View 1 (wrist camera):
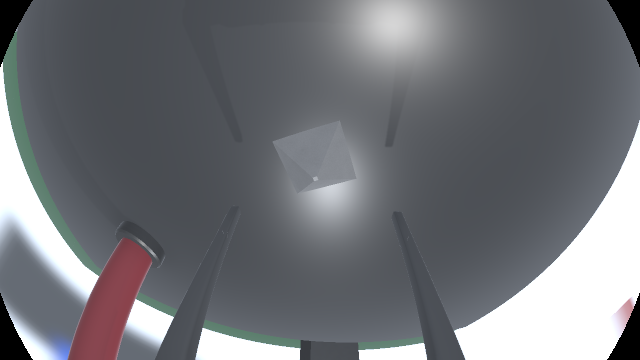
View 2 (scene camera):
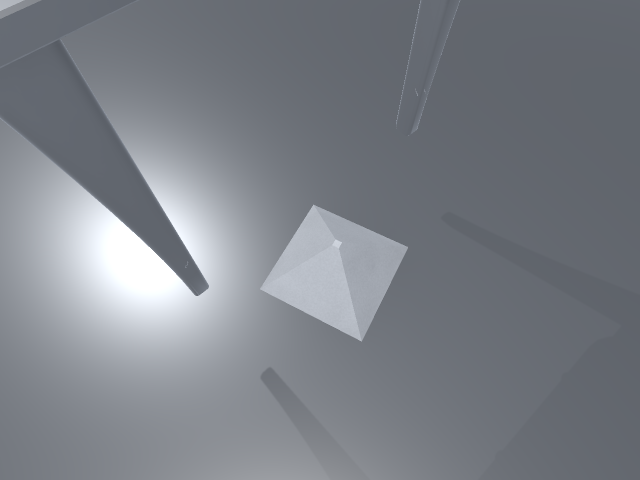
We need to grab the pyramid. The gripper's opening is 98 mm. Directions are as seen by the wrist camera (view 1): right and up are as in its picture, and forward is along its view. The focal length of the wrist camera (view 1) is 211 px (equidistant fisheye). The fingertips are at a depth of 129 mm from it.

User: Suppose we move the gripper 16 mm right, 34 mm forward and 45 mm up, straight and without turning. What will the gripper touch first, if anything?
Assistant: The table

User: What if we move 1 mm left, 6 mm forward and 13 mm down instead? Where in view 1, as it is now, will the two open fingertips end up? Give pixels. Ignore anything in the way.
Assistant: (241, 227) and (386, 232)

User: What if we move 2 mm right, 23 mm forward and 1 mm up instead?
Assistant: (253, 203) and (384, 208)

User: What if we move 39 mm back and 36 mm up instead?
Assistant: (210, 144) and (419, 150)
